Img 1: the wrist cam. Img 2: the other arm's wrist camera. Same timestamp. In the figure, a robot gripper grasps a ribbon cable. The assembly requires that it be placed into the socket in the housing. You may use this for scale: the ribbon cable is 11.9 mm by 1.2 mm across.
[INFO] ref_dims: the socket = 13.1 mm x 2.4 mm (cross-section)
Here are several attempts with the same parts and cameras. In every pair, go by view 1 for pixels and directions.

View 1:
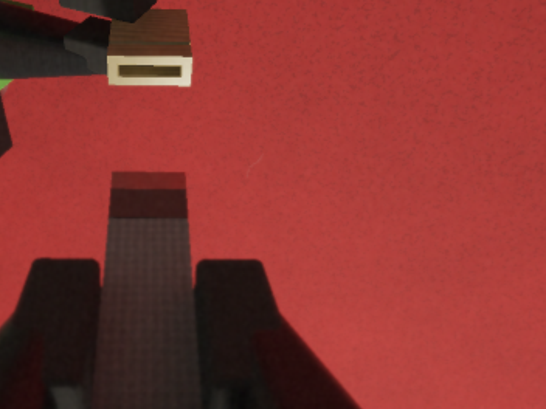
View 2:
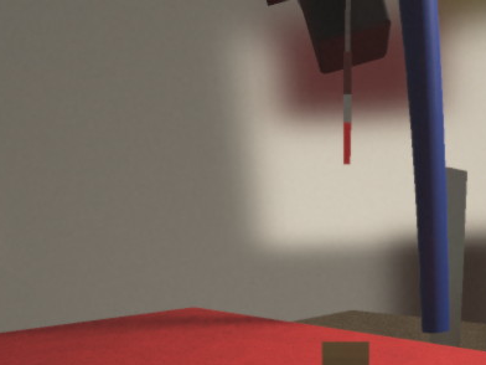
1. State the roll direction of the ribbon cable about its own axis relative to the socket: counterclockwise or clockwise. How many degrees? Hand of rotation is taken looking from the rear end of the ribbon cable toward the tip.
0°
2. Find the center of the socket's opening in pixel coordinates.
(149, 71)
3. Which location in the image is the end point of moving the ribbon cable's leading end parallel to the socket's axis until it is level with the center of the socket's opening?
(149, 71)

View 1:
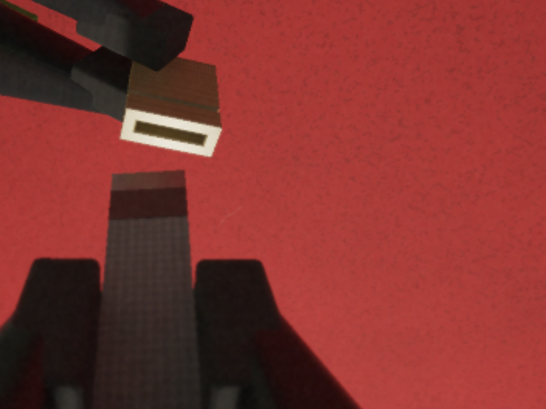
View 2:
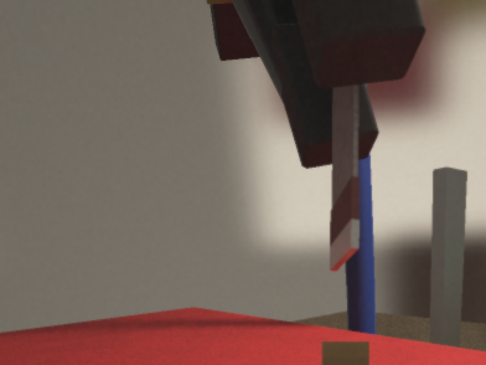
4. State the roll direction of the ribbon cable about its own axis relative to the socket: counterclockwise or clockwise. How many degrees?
counterclockwise, 17°
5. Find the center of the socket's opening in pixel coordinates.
(170, 133)
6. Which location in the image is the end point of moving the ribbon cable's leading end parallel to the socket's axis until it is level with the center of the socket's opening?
(152, 127)

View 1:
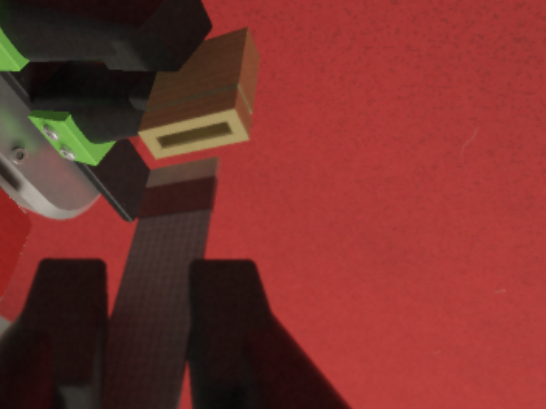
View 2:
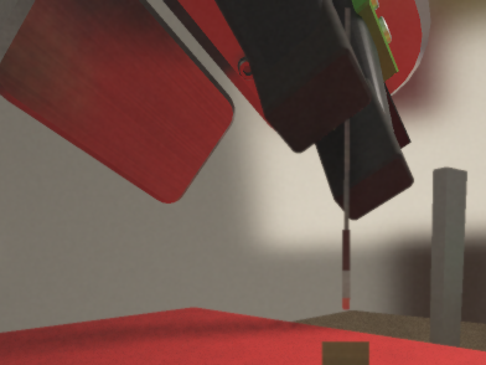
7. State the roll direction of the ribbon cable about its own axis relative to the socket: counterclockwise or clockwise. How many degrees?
0°
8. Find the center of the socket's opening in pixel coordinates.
(192, 135)
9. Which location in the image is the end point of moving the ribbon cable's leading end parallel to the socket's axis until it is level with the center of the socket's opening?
(191, 136)

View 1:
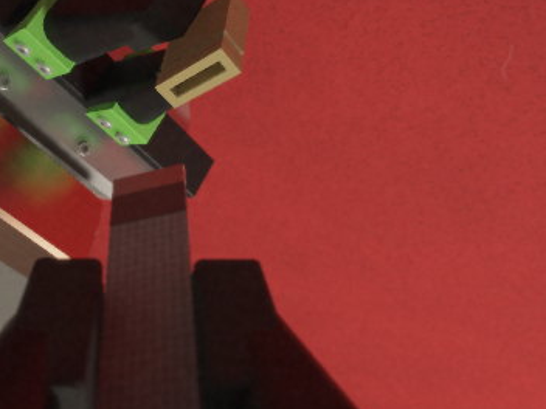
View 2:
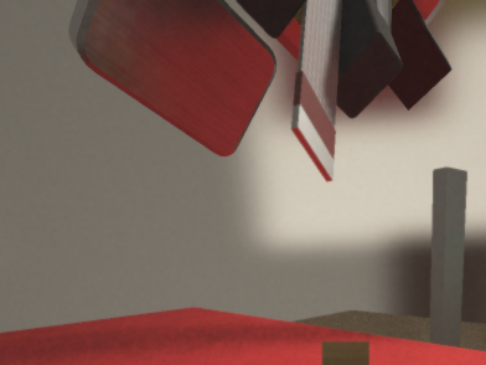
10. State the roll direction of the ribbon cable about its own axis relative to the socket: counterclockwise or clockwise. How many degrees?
clockwise, 24°
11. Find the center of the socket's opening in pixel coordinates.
(196, 80)
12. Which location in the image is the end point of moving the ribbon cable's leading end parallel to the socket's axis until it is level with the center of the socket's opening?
(179, 62)
